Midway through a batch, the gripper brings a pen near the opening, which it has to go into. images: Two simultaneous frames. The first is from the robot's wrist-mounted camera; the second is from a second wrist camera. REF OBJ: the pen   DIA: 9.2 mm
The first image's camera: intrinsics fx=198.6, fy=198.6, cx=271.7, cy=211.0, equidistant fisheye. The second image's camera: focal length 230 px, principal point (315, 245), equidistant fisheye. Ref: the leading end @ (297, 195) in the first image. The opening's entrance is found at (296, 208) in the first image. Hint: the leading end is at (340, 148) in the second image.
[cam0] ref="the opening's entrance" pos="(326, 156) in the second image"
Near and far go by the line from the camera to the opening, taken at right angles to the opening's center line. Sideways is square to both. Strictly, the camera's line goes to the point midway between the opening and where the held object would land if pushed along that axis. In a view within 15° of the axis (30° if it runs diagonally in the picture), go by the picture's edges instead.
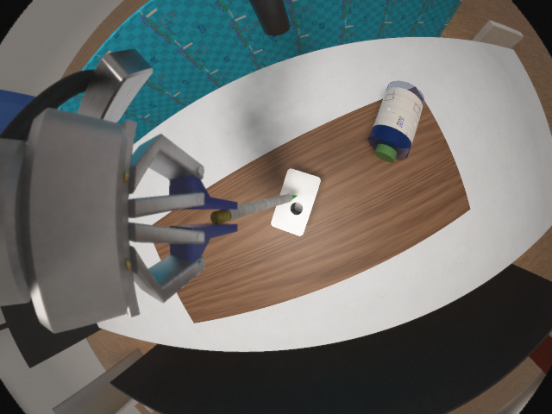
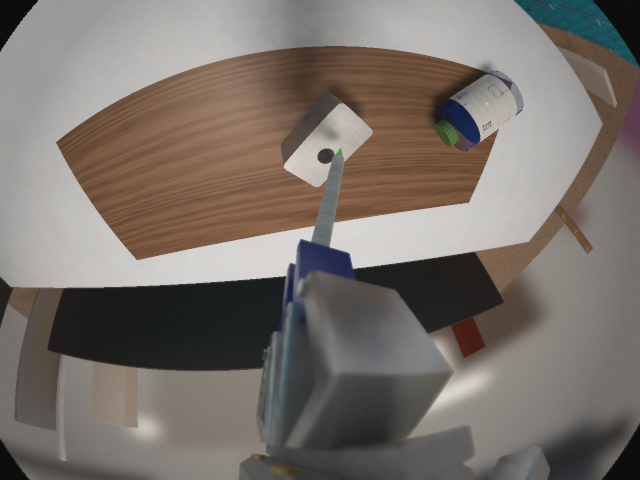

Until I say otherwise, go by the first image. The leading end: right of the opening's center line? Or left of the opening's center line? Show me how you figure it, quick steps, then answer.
Leading end at (297, 195), opening at (296, 208)
Gap along the axis ≈ 14.5 mm
Pushed straight in, it lands at (298, 195)
Its miss has a component of 1.7 px right
Scale that way ≈ 0.79 px/mm
Offset = 1.7 / 0.79 = 2.2 mm
So: Right

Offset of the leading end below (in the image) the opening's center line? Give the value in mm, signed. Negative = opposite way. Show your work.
Leading end at (297, 195), opening at (296, 208)
Gap along the axis ≈ 14.5 mm
Pushed straight in, it lands at (298, 195)
Its miss has a component of 12.9 px up in the image
Scale that way ≈ 0.79 px/mm
Offset = 12.9 / 0.79 = 16.3 mm
So: -16.3

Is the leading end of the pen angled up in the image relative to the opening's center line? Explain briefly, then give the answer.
Leading end at (297, 195)
50 mm back along its center line: (274, 201)
If it were straight, that would be at (291, 195)
The difference has a component of 6.3 px down in the image
At about 1.05 px/mm, that's 6.3 / 1.05 = 6.0 mm
Its tail end leans asin(6.0 / 50) = 7° that way, so its leading end points up in the image
So: Yes

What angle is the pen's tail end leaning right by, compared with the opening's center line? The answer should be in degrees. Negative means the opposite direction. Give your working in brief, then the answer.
Leading end at (297, 195)
50 mm back along its center line: (274, 201)
If it were straight, that would be at (291, 195)
The difference has a component of 17.4 px left
At about 1.03 px/mm, that's 17.4 / 1.03 = 16.9 mm
Its tail end leans asin(16.9 / 50) = 20° that way, so its leading end points right
So: -20
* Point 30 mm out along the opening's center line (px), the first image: (293, 210)
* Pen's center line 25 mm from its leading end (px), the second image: (337, 162)
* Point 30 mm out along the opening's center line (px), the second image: (334, 173)
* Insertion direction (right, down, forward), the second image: [-0.19, -0.75, 0.63]
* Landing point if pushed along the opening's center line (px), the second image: (336, 141)

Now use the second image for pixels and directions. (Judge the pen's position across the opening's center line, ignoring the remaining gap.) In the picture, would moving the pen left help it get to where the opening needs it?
Yes

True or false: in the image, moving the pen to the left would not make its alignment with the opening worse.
True

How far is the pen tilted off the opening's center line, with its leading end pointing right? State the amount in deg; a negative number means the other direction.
+18

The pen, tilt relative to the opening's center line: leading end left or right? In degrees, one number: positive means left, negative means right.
-18
